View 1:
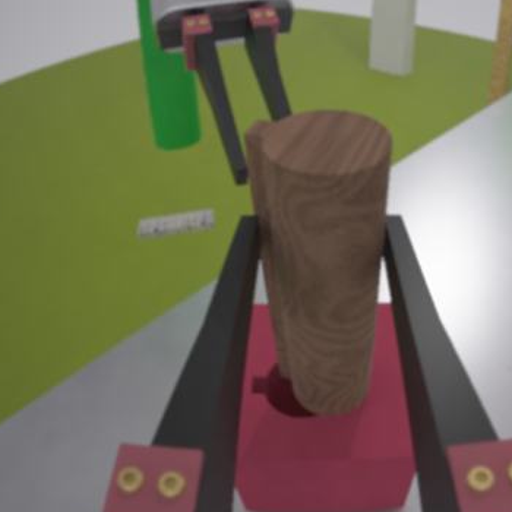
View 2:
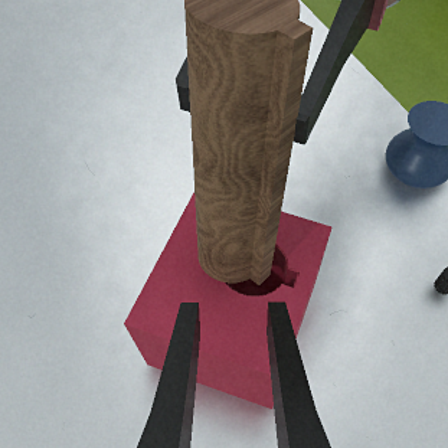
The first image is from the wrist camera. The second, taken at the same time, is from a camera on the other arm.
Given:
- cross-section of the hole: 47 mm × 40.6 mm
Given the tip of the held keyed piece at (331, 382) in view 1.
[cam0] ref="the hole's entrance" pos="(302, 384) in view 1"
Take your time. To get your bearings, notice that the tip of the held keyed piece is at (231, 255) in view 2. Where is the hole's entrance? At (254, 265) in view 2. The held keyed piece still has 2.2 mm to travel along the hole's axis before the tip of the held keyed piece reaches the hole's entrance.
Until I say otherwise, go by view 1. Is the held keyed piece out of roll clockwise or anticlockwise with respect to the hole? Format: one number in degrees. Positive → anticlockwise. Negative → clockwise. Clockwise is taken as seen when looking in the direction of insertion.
-20.3
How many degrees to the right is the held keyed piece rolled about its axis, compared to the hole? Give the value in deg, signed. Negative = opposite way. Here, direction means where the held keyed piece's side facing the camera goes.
-20.3
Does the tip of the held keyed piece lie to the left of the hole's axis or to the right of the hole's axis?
right
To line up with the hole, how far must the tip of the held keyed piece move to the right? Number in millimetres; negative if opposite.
-15.1
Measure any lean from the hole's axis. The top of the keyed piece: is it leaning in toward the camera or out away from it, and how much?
In toward the camera, 5.8 degrees
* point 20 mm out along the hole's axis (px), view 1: (300, 361)
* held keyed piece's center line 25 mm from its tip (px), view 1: (330, 356)
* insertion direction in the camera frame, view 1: [-0.03, 0.83, 0.56]
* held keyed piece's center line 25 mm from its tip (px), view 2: (232, 228)
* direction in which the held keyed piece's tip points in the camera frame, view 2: [-0.09, 0.51, 0.85]
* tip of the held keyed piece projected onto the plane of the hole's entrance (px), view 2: (231, 257)
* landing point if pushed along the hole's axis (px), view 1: (331, 384)
